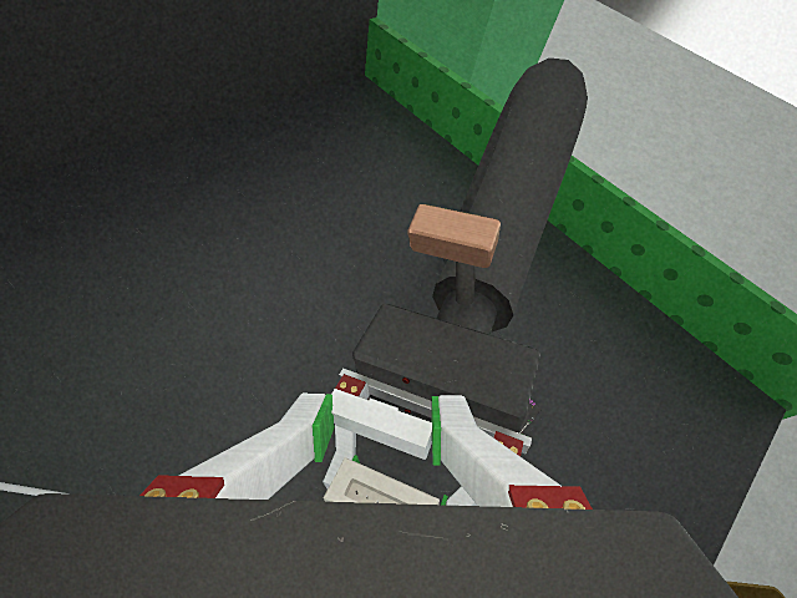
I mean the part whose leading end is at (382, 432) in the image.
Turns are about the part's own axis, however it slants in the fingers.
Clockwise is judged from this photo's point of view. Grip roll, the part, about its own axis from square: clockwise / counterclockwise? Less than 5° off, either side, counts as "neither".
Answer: Clockwise

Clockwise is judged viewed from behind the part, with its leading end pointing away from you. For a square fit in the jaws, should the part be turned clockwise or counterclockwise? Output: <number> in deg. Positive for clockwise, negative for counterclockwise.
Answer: -20

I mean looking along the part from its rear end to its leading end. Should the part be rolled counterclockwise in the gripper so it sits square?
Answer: Yes
